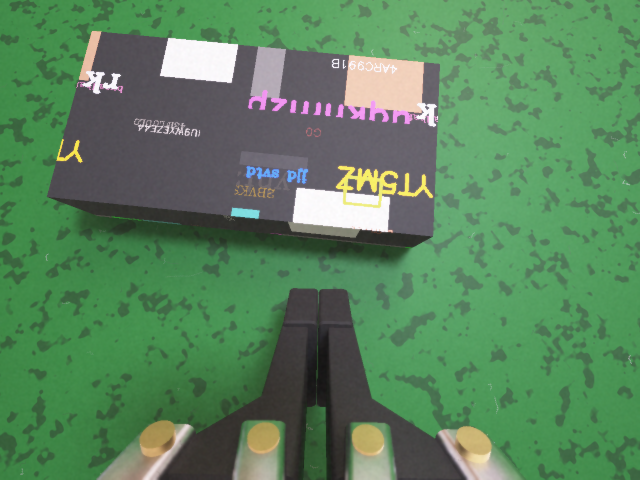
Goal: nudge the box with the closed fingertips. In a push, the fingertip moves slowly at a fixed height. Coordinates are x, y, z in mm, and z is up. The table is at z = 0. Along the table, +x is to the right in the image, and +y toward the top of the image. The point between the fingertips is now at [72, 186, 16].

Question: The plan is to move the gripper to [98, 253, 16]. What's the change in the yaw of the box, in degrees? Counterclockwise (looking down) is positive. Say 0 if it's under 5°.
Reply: 37
